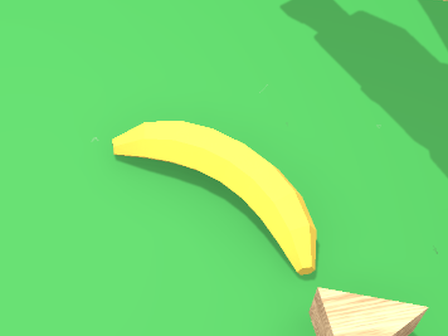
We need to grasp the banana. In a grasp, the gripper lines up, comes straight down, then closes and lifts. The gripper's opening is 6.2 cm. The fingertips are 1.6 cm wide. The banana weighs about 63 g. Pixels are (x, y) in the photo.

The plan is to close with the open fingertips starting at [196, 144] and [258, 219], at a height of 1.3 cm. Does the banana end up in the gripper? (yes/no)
no
